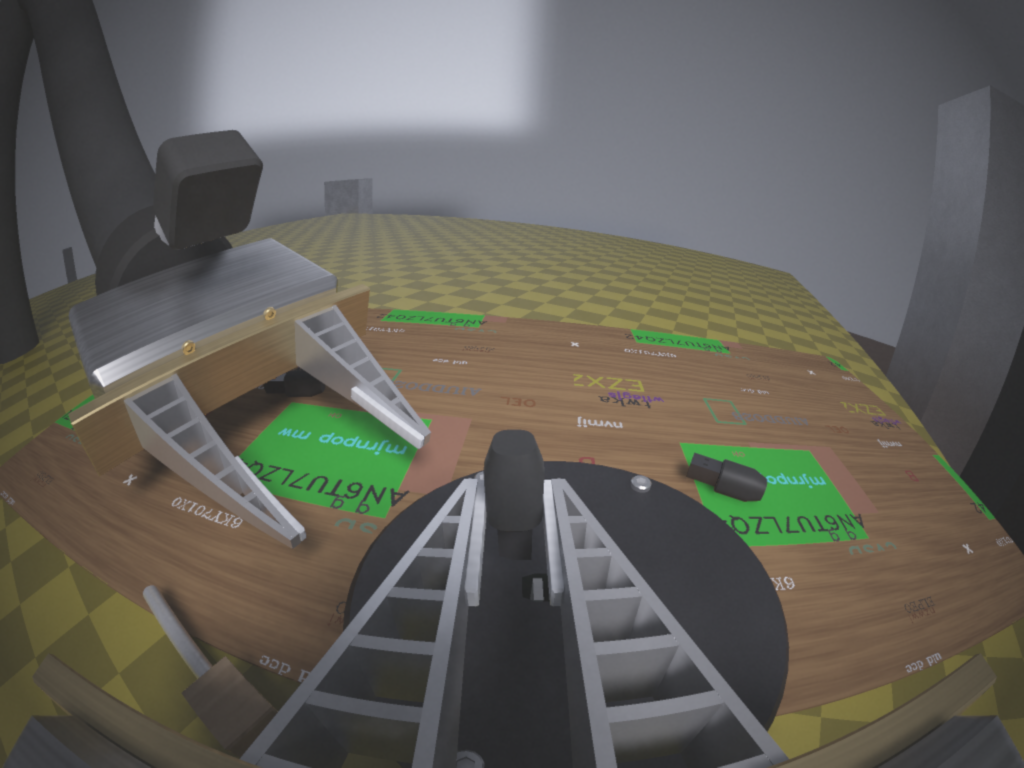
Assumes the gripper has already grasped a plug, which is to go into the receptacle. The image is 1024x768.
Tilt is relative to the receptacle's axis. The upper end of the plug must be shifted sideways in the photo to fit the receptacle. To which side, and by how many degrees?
Right, 4°
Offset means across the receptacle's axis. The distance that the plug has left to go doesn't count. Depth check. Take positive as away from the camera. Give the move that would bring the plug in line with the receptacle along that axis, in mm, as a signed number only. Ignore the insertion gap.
-5
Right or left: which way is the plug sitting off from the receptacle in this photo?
left
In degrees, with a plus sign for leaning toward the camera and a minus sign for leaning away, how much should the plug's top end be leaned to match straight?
-2°
